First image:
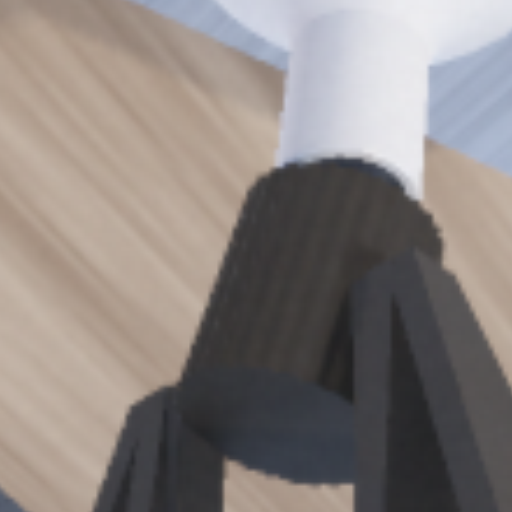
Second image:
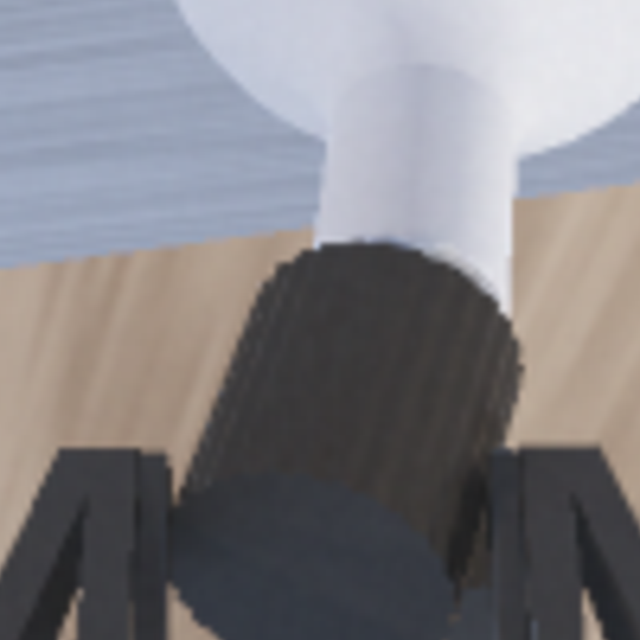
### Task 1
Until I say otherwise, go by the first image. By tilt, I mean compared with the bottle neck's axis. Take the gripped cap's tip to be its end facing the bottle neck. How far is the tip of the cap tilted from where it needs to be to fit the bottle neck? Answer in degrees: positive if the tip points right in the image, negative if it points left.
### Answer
+10.2°
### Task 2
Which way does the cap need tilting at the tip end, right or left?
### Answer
Left
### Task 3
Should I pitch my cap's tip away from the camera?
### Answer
Yes.
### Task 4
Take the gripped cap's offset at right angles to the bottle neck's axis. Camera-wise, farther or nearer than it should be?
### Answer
Farther
